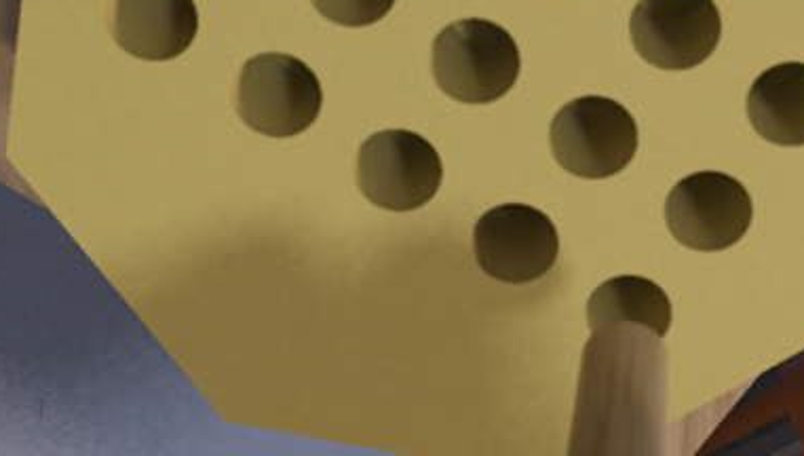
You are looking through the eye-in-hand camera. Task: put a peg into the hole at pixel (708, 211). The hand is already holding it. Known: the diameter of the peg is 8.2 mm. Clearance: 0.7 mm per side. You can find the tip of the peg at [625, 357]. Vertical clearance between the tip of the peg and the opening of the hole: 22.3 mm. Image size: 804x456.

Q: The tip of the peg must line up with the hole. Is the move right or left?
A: Right
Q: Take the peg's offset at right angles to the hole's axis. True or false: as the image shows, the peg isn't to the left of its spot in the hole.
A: False
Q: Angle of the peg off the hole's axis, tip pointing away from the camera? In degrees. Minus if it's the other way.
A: +0.9
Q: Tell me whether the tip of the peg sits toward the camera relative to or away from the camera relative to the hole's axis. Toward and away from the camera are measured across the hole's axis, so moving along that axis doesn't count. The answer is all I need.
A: Away
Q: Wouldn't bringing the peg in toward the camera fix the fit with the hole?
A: Yes
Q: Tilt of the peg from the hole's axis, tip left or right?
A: Right
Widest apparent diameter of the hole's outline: 90 px
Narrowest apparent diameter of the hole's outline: 81 px
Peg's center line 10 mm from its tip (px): [620, 420]
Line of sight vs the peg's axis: 31.1°
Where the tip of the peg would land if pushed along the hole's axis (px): [625, 244]
